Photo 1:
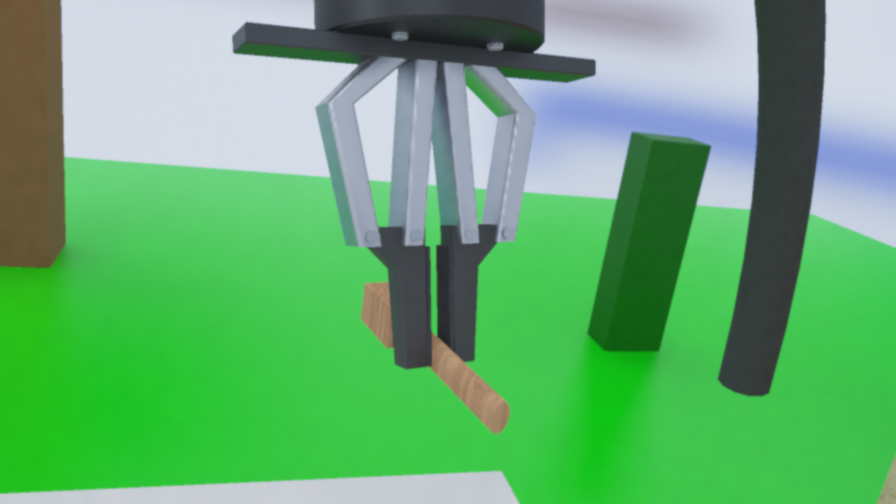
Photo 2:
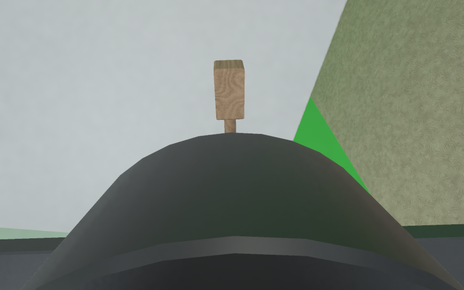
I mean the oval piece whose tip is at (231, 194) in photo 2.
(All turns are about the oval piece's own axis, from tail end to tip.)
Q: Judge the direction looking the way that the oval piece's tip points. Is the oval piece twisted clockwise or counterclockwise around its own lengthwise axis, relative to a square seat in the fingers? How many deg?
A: 1° counterclockwise
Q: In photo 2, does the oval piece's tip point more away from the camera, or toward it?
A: Away
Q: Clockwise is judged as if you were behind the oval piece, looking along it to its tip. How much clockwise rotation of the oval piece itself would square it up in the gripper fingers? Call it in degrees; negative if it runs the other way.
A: 1
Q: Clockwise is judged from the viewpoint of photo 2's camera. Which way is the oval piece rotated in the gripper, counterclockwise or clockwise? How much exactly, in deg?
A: 1° counterclockwise
